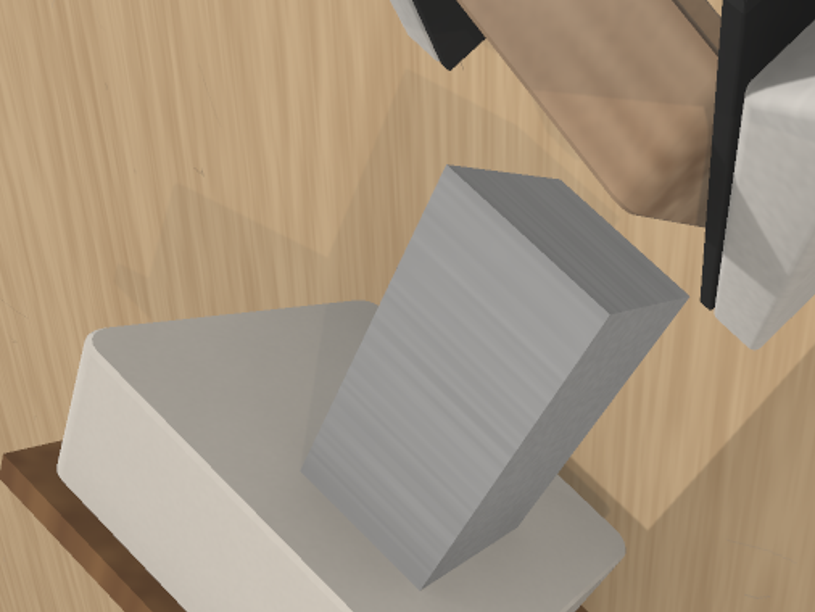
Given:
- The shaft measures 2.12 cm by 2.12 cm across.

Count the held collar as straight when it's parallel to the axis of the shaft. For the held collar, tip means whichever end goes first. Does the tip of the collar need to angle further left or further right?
Further right

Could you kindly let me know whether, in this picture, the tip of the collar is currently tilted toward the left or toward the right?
The tip is tilted toward the left.

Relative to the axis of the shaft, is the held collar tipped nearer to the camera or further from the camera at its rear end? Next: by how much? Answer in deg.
3° nearer

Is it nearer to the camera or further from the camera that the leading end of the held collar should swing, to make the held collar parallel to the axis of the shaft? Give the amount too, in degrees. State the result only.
3° nearer

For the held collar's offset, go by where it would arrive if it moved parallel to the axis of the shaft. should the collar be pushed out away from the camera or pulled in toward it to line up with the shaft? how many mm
pushed out away from the camera, 15.9 mm

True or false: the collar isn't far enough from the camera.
True

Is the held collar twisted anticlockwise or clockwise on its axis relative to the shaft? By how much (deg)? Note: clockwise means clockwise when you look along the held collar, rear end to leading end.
3° clockwise

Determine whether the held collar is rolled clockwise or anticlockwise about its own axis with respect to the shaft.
Clockwise

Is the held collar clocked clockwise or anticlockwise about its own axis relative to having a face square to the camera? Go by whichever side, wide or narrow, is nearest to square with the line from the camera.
Clockwise

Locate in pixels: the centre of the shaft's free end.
[581, 237]

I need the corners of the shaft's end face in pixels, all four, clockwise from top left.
[446, 164], [560, 179], [690, 296], [610, 314]

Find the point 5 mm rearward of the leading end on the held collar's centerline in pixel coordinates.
[637, 18]

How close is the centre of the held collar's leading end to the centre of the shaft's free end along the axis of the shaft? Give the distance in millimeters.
15.1 mm

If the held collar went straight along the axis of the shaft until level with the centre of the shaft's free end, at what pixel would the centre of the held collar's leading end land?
[496, 249]
